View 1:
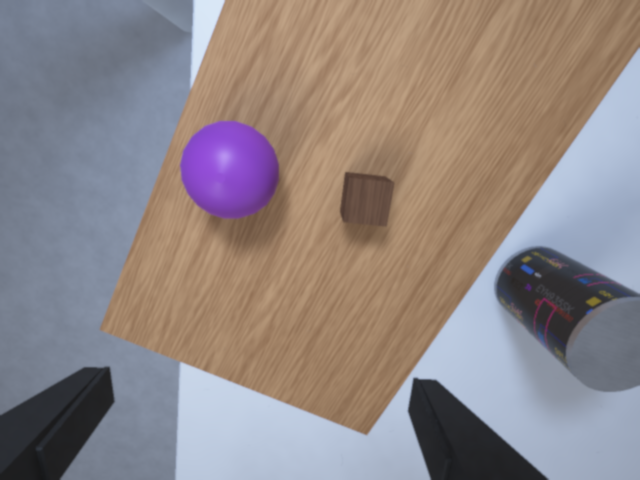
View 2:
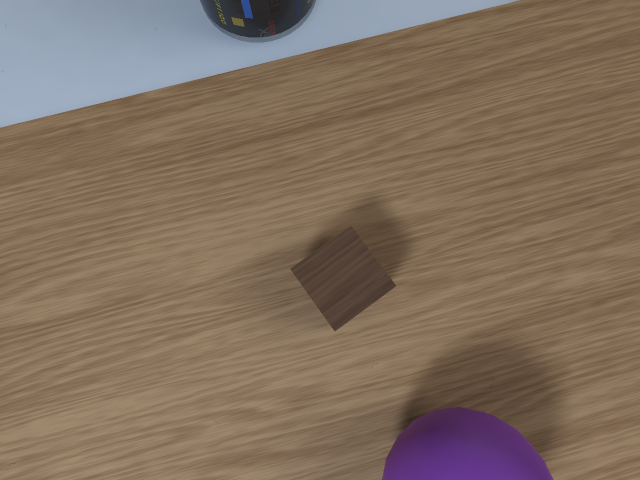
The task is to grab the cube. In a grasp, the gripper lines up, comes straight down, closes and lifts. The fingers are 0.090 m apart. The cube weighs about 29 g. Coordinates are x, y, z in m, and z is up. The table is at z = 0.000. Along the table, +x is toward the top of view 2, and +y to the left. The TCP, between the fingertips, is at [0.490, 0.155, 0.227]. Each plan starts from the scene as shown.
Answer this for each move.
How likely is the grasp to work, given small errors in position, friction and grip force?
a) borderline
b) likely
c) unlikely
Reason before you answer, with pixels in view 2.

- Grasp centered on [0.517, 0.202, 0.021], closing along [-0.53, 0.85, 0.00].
Open fingertips: [276, 341] and [425, 246]
Their height above the table: 0.021 m
Way in: clear.
The fingers overlap it by 0.015 m from their tips.
Width at the pads: 0.036 m
Once gripped, the pads press on it head-on.
Weight: about 29 g
Center of mass: [341, 280], 0.009 m horizontally from the middle of where it's gripped
The pads can hold that.
Answer: b

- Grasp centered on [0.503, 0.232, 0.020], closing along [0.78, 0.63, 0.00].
Open fingertips: [239, 250] and [349, 392]
Their height above the table: 0.020 m
Way in: clear.
Between the pads: nothing. They close 0.006 m to the side of it.
Answer: c

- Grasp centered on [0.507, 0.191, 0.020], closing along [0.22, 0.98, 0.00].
Open fingertips: [287, 292] and [461, 332]
Their height above the table: 0.020 m
Way in: clear.
The fingers overlap it by 0.016 m from their tips.
They meet a corner or a slope.
That's too steep for friction to hold.
Answer: c

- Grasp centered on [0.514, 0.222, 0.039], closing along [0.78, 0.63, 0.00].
Open fingertips: [252, 222] and [373, 374]
Their height above the table: 0.039 m
Way in: clear.
Between the pads: nothing. They close 0.003 m short of it.
Answer: c

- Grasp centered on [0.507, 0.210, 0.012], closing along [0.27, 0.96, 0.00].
Open fingertips: [254, 289] and [419, 336]
Their height above the table: 0.012 m
Way in: clear.
The fingers overlap it by 0.025 m from their tips.
They meet a corner or a slope.
That's too steep for friction to hold.
Answer: c

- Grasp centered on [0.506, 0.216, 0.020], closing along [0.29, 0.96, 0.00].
Open fingertips: [240, 288] and [410, 341]
Their height above the table: 0.020 m
Way in: clear.
The fingers overlap it by 0.017 m from their tips.
They meet a corner or a slope.
That's too steep for friction to hold.
Answer: c
